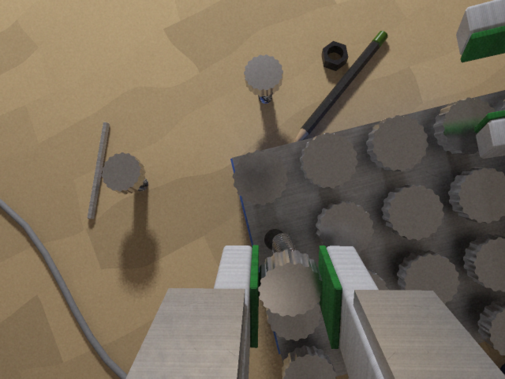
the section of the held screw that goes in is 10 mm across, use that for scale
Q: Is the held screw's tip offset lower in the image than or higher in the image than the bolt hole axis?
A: Higher
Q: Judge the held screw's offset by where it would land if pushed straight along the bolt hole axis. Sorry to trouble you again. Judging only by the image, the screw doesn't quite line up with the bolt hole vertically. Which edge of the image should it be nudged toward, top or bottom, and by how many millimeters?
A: Bottom, 1 mm
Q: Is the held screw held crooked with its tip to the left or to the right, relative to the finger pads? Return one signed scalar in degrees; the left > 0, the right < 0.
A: 2
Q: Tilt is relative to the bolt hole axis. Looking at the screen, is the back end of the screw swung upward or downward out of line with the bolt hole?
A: downward
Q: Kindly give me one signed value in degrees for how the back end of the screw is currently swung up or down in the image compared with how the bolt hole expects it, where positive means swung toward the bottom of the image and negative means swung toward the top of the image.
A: +20°
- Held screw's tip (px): [282, 242]
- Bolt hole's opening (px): [275, 239]
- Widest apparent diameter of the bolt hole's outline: 22 px
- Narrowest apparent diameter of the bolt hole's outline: 21 px
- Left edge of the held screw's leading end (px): [272, 242]
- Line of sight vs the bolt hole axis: 11 degrees
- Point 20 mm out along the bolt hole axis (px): [277, 248]
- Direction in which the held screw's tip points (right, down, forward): [-0.01, -0.38, 0.93]
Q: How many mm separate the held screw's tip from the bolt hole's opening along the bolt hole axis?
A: Unclear when looking along the axis: probably 4 to 23 mm. A look from the side would help.
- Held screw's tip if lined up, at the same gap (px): [276, 244]
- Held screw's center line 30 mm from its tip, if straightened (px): [288, 257]
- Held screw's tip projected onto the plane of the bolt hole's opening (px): [281, 238]
